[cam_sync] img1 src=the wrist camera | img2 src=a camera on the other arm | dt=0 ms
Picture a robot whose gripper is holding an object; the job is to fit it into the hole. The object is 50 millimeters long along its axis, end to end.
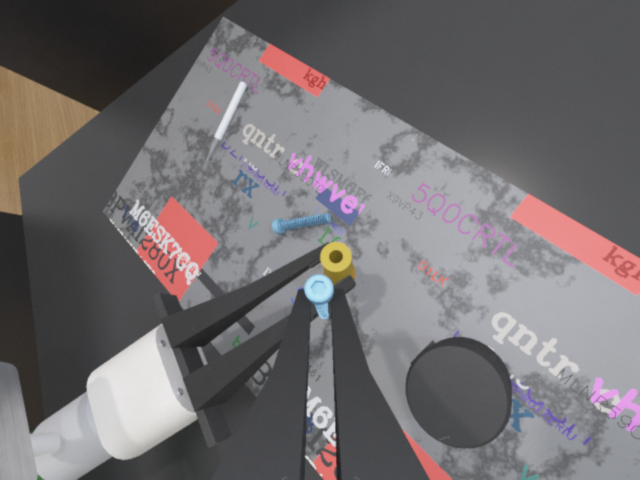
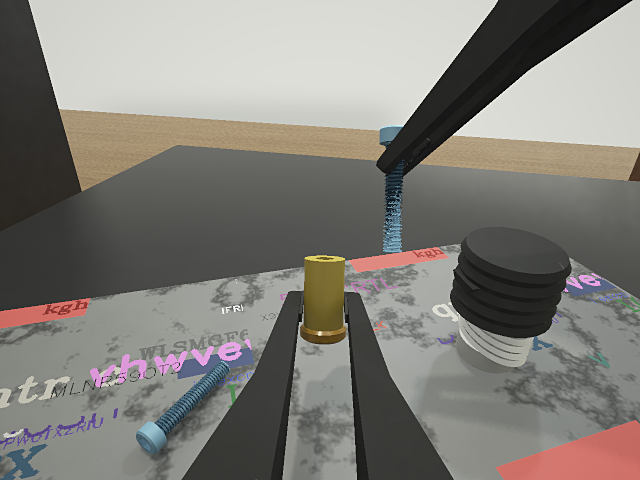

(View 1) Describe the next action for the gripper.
Tilt the object's tail end 2° to the left, pivoting on its tip. Move the object 15.1 mm to the right and 31.0 mm away from the viewer. Then push it straight in.
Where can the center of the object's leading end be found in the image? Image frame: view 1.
[325, 312]
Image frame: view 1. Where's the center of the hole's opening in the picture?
[335, 256]
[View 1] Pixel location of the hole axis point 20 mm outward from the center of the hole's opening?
[333, 244]
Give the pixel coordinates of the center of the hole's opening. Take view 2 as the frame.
[324, 258]
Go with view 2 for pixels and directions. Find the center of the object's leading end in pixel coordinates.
[392, 252]
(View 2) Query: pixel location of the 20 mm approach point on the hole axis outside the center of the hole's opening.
[325, 215]
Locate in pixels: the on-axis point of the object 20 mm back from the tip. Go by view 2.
[393, 202]
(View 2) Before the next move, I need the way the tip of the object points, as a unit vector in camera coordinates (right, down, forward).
[-0.02, 1.00, 0.05]
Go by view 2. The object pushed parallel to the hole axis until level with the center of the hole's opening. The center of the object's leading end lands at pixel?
[391, 267]
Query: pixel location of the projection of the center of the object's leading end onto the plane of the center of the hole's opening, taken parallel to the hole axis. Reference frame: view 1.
[326, 314]
